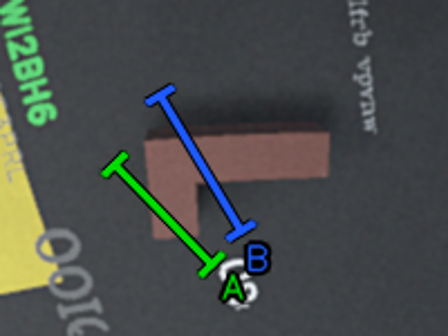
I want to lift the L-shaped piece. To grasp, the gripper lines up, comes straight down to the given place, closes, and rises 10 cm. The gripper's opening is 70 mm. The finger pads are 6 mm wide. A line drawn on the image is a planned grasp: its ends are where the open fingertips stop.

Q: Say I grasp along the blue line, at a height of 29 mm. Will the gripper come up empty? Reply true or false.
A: true
